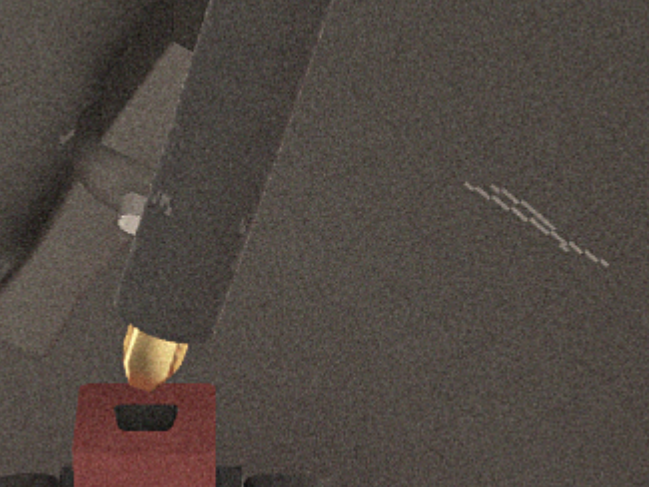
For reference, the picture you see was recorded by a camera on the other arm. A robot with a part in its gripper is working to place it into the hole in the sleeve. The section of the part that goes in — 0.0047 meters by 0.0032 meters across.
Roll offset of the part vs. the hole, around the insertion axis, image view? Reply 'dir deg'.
cw 9
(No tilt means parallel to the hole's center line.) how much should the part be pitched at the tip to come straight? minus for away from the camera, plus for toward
-3°
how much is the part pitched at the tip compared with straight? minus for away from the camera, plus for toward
+3°
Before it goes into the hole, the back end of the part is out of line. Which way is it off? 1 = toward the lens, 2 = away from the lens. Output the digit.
2
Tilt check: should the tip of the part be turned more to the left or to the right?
right
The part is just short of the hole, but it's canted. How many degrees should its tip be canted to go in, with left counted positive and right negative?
-17°
